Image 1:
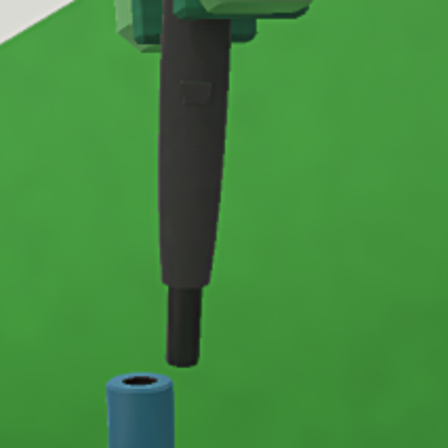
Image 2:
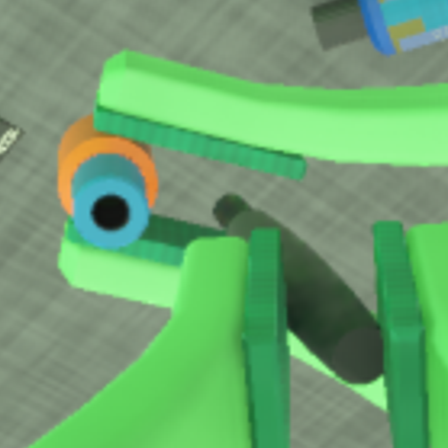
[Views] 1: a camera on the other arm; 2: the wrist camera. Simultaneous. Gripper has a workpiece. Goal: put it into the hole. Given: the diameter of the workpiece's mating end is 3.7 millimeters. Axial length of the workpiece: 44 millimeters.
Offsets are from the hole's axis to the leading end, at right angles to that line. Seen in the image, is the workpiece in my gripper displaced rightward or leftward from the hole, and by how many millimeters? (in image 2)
Rightward, 12.3 mm

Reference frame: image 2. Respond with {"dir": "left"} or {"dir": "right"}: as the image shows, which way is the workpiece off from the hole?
{"dir": "right"}

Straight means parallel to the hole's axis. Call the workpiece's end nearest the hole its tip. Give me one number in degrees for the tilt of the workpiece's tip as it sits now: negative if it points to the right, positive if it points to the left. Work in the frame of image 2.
+8°

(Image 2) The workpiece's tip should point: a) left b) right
b
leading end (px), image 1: [182, 361]
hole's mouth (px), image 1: [139, 380]
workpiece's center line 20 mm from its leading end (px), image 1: [190, 168]
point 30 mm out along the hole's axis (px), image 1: [131, 111]
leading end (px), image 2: [229, 209]
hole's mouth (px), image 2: [111, 213]
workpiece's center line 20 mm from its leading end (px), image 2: [281, 267]
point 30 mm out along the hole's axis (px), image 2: [120, 309]
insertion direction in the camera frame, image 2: [-0.16, -0.35, 0.92]
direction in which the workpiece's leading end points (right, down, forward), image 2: [-0.30, -0.34, 0.89]
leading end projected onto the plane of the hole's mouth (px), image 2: [225, 196]
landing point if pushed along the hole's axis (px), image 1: [182, 407]

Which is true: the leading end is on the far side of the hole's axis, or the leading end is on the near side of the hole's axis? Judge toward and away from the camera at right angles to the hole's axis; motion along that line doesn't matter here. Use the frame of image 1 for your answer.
near side

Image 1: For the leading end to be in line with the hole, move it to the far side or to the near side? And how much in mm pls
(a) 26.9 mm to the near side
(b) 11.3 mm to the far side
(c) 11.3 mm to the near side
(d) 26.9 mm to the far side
b
